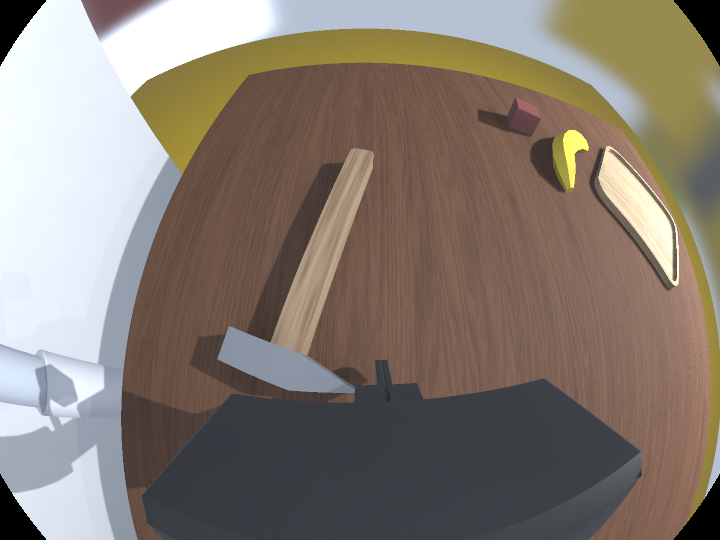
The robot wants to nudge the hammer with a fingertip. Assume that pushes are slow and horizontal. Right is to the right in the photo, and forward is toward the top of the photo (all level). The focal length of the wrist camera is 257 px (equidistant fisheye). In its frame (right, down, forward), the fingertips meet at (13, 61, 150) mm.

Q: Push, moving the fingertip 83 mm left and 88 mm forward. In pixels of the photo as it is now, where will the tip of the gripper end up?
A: (268, 243)

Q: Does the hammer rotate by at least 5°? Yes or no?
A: Yes
